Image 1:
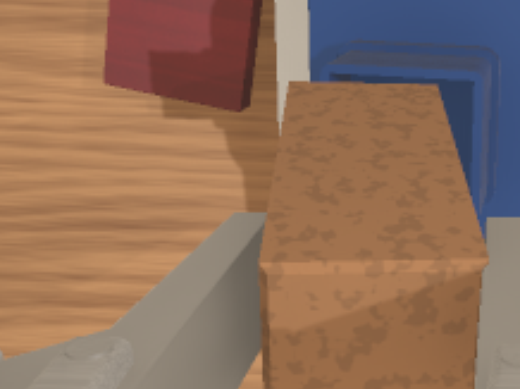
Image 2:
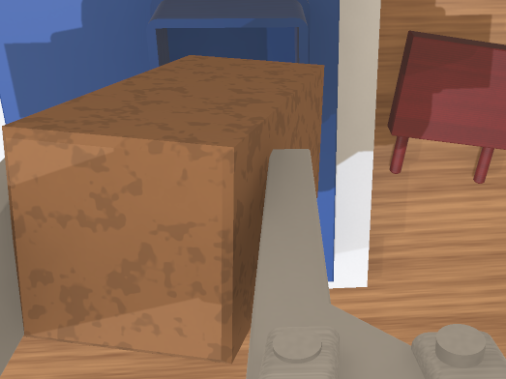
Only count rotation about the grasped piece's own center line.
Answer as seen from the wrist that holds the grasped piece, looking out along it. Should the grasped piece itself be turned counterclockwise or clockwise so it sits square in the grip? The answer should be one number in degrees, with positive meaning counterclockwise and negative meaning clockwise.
3.6
